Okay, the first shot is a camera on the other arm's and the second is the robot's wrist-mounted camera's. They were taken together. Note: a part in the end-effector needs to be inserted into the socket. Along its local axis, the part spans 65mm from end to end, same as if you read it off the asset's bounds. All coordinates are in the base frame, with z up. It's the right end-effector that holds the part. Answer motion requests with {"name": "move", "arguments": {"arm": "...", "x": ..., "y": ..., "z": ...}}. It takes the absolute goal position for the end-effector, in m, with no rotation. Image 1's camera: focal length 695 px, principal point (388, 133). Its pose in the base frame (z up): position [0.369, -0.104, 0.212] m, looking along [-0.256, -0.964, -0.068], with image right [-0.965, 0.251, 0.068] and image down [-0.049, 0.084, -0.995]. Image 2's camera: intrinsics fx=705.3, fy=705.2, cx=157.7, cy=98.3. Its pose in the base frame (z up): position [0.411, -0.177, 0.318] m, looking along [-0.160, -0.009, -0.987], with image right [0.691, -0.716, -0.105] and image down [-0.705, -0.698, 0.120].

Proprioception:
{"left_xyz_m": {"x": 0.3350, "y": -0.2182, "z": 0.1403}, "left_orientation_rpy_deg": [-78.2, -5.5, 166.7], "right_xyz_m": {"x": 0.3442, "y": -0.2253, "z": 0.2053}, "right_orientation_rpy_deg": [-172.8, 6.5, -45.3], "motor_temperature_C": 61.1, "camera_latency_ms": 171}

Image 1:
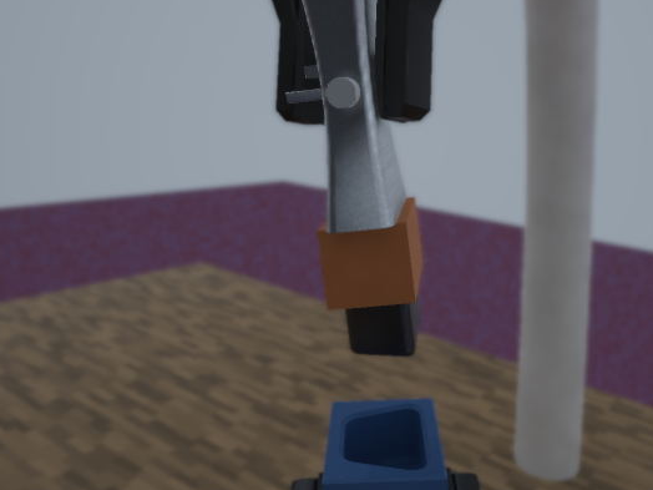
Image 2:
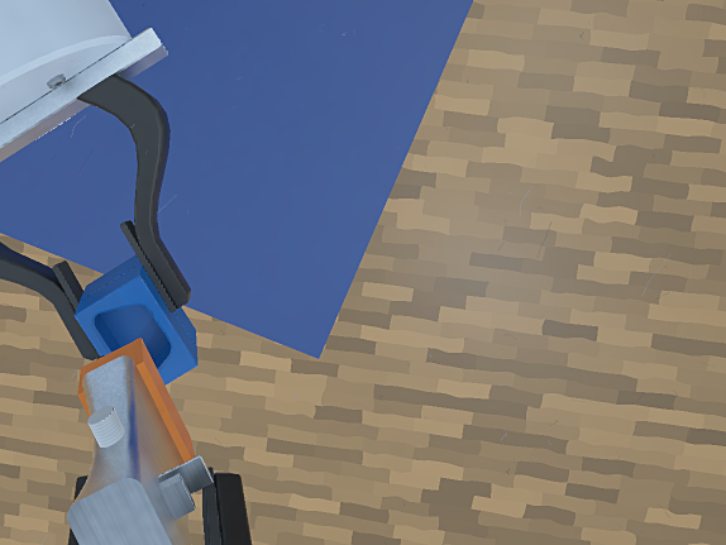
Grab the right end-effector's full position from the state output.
{"x": 0.3442, "y": -0.2253, "z": 0.2053}
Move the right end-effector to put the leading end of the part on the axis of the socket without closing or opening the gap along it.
{"name": "move", "arguments": {"arm": "right", "x": 0.3459, "y": -0.2226, "z": 0.2052}}
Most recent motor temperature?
61.1 C
